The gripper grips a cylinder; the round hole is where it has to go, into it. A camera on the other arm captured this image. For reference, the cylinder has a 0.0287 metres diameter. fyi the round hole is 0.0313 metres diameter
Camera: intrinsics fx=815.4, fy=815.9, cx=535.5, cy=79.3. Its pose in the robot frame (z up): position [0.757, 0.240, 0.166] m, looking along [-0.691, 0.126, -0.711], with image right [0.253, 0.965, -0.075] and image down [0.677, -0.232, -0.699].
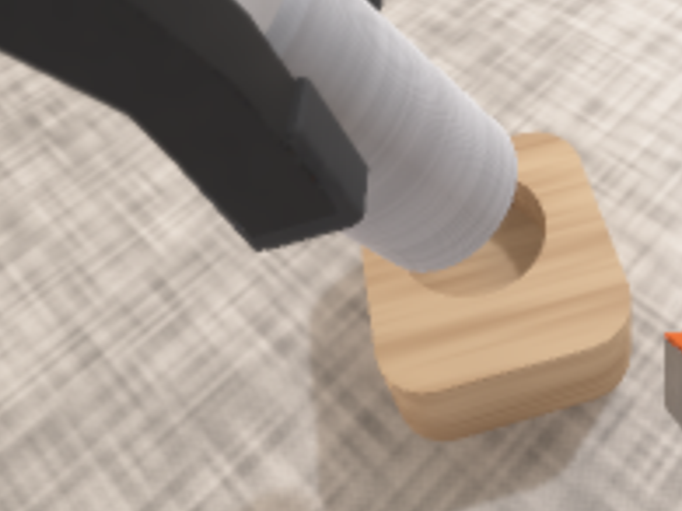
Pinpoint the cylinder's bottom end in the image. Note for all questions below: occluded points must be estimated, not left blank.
[448, 193]
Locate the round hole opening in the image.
[472, 230]
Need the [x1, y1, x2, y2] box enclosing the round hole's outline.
[398, 171, 545, 297]
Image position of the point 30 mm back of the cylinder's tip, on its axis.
[335, 110]
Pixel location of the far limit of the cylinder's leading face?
[434, 138]
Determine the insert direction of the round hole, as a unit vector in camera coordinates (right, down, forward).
[0.07, 0.70, 0.71]
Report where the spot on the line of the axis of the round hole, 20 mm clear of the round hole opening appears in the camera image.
[458, 171]
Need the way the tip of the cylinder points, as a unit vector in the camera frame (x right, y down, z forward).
[0.46, 0.50, 0.74]
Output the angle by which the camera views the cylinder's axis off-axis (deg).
42 degrees
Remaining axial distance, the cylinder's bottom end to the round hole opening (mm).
33 mm
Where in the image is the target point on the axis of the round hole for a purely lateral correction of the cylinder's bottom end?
[448, 128]
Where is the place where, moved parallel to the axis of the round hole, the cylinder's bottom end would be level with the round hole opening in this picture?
[473, 292]
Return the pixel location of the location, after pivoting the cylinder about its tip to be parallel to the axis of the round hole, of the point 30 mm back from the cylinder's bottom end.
[417, 68]
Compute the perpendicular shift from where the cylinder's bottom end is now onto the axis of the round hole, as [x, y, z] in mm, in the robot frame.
[-14.4, 2.6, 0.0]
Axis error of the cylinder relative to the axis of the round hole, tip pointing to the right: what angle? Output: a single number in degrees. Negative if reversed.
25
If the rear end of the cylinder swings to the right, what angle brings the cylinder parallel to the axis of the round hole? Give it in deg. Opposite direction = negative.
25
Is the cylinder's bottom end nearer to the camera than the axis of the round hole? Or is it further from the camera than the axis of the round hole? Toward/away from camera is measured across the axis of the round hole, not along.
nearer
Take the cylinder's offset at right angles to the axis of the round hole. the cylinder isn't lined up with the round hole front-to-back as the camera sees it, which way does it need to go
back, away from the camera
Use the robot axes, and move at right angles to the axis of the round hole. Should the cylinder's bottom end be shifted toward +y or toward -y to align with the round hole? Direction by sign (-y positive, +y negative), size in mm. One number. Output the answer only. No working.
-3
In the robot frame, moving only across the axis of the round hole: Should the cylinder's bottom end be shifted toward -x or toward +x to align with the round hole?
-x
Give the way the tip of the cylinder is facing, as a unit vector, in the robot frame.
[-0.06, 0.42, -0.91]
